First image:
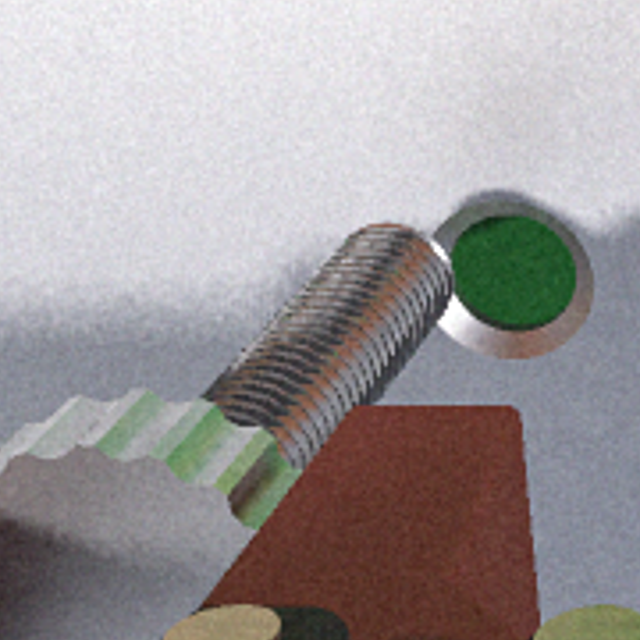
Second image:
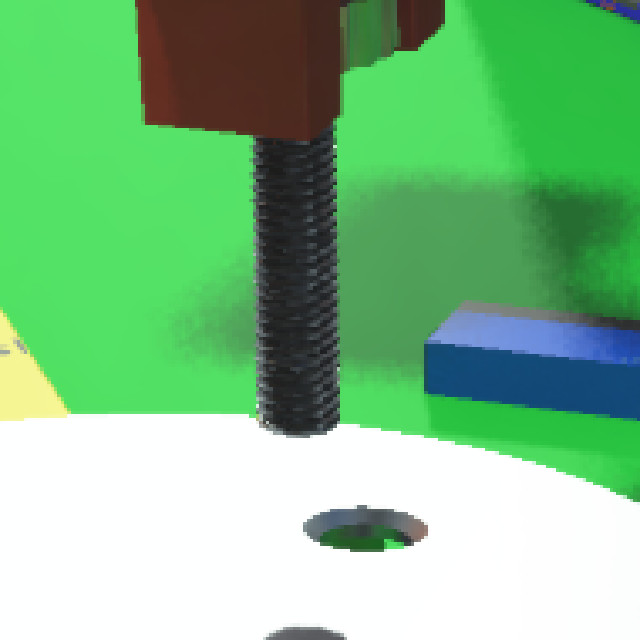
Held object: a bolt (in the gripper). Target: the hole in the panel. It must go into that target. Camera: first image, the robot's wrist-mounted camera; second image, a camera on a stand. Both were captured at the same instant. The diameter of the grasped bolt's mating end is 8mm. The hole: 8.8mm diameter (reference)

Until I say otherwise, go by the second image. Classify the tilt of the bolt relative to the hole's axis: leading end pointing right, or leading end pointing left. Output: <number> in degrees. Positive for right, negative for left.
0
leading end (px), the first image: (394, 276)
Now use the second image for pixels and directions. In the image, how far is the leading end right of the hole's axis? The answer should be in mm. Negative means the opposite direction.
-6
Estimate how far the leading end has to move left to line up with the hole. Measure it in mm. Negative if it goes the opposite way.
-6
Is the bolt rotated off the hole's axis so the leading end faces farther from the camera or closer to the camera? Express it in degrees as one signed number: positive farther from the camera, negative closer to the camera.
1
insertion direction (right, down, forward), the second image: [0.05, 0.97, 0.24]
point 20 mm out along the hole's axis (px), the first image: (421, 409)
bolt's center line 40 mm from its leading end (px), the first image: (134, 591)
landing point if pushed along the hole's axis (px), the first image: (444, 212)
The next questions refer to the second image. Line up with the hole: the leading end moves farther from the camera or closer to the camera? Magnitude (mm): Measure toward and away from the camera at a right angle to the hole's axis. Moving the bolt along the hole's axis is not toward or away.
farther, 2 mm
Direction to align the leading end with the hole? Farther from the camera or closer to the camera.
farther
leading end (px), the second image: (298, 423)
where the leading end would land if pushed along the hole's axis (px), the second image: (299, 535)
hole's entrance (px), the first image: (507, 280)
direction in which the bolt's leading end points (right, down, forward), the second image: [0.06, 0.97, 0.25]
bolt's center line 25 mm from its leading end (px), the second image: (293, 169)
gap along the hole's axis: 11 mm
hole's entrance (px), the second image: (365, 528)
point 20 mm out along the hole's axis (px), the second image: (363, 327)
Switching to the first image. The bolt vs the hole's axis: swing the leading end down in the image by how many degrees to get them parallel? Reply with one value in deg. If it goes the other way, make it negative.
0
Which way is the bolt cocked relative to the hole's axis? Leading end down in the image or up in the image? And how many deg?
0 degrees
